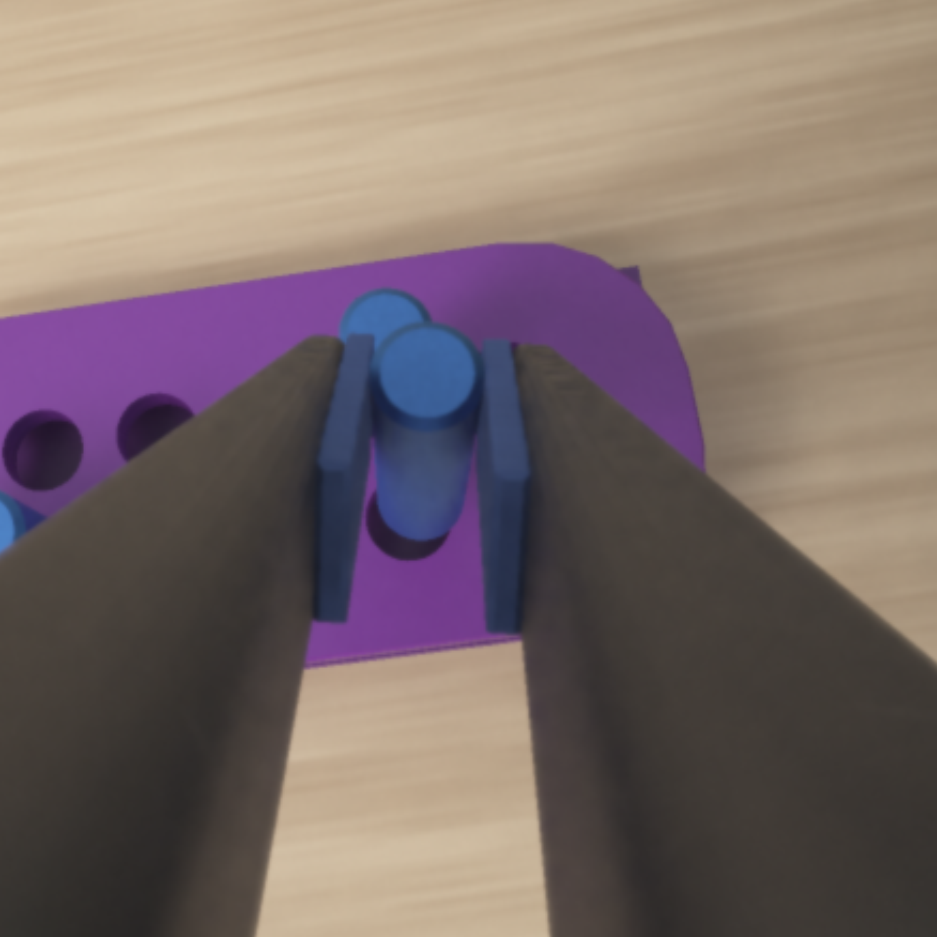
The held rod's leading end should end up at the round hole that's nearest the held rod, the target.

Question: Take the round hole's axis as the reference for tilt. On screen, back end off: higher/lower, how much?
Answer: Higher, 5°
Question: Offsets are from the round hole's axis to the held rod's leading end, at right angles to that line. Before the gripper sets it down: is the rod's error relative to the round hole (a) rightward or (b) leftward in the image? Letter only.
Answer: a
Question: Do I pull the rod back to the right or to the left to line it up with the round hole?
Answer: left
